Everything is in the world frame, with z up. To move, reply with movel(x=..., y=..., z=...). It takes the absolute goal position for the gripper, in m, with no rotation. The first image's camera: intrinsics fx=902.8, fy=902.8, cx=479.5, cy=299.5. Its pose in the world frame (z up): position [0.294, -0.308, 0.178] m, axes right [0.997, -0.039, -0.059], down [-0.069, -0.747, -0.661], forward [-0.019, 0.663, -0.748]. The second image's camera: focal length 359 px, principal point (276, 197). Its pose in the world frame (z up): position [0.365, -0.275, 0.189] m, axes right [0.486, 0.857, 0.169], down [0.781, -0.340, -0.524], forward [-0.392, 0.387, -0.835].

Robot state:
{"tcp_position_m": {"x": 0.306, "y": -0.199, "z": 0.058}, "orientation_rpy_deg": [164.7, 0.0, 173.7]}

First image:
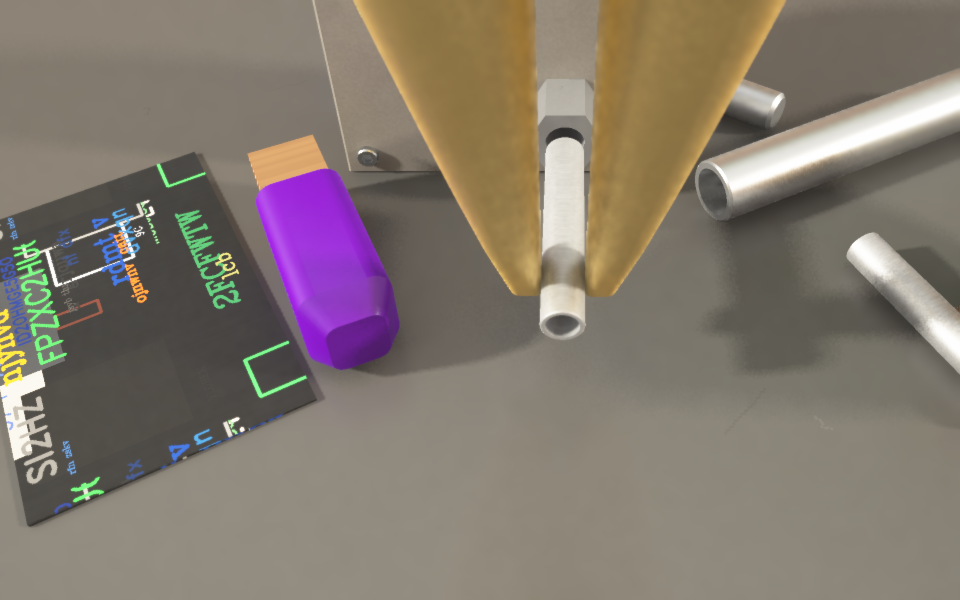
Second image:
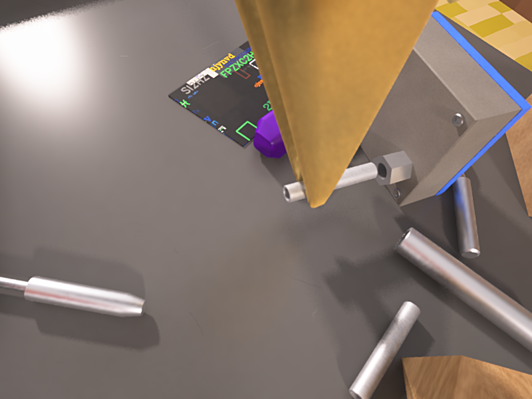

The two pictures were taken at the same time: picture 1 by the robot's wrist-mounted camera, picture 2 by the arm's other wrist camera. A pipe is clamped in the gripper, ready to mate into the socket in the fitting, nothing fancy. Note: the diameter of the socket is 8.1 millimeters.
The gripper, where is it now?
{"x": 0.306, "y": -0.199, "z": 0.058}

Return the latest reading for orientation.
[164.7, 0.0, 173.7]
